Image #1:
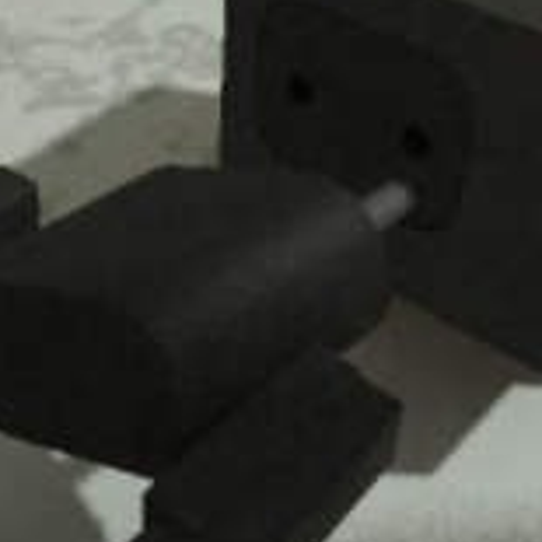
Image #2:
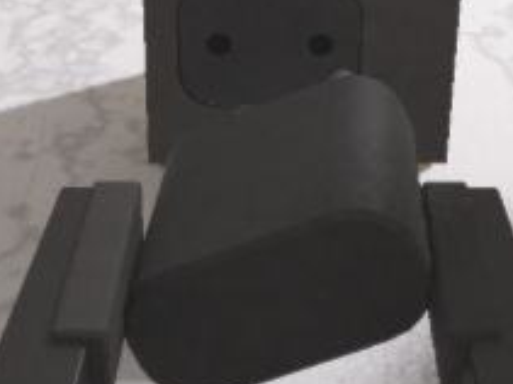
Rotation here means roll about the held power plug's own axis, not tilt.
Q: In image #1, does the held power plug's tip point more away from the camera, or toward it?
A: away

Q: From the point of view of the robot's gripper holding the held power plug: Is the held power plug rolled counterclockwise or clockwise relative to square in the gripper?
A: counterclockwise
